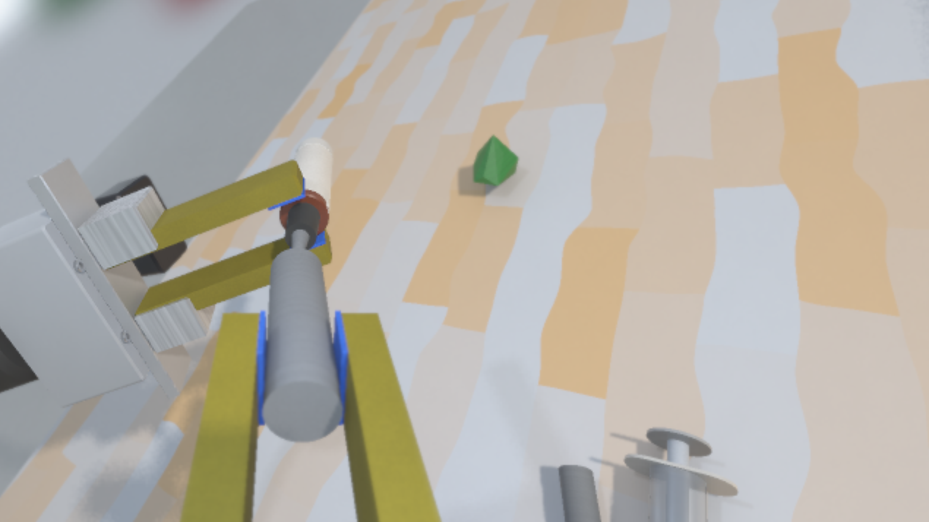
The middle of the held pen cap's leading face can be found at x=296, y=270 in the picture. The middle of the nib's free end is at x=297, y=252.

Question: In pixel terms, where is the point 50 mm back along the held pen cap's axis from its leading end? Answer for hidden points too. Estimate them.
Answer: x=302, y=396
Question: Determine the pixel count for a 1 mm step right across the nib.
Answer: 3.1
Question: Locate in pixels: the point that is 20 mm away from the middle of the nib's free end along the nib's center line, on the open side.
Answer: x=291, y=288
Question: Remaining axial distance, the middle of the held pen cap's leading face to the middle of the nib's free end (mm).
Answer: 12.4 mm
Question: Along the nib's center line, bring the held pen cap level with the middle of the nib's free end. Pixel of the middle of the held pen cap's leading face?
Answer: x=299, y=250
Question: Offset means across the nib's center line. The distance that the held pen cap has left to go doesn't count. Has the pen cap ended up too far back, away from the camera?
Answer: No
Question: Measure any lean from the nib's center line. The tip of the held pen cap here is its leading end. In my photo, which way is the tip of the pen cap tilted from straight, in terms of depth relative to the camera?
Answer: Away from the camera
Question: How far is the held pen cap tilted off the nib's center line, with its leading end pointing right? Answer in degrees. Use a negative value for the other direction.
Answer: -6
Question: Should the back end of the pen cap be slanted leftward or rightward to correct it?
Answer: It should be slanted leftward.
